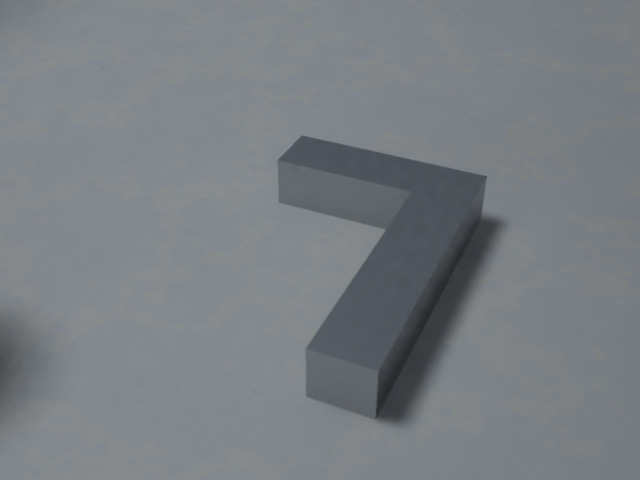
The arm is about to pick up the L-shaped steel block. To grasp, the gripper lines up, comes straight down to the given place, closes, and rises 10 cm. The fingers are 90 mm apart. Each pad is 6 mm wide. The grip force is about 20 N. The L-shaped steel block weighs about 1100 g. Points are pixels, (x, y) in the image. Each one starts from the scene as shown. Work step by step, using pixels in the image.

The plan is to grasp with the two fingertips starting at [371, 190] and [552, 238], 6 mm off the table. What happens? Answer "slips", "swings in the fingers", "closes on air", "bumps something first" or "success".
Way in: a finger hits the L-shaped steel block at [368, 161].
Answer: bumps something first

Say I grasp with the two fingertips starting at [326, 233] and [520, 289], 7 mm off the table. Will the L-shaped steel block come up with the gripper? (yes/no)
Way in: clear.
The fingers overlap it by 17 mm from their tips.
Width at the pads: 27 mm
Once gripped, the pads press on it head-on.
Weight: about 1100 g
Center of mass: [387, 241], 14 mm horizontally from the middle of where it's gripped
The pads can hold that.
Answer: yes

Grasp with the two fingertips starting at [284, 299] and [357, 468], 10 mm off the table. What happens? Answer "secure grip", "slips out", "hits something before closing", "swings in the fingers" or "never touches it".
Way in: clear.
The fingers overlap it by 15 mm from their tips.
They meet a corner or a slope.
That's too steep for friction to hold.
Answer: slips out

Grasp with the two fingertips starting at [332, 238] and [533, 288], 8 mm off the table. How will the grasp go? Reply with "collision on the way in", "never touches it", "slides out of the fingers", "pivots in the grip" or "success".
Way in: clear.
The fingers overlap it by 16 mm from their tips.
Width at the pads: 27 mm
Once gripped, the pads press on it head-on.
Weight: about 1100 g
Center of mass: [387, 241], 14 mm horizontally from the middle of where it's gripped
The pads can hold that.
Answer: success

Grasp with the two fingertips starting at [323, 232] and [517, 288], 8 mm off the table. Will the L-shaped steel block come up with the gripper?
Way in: clear.
The fingers overlap it by 16 mm from their tips.
Width at the pads: 27 mm
Once gripped, the pads press on it head-on.
Weight: about 1100 g
Center of mass: [387, 241], 14 mm horizontally from the middle of where it's gripped
The pads can hold that.
Answer: Yes.
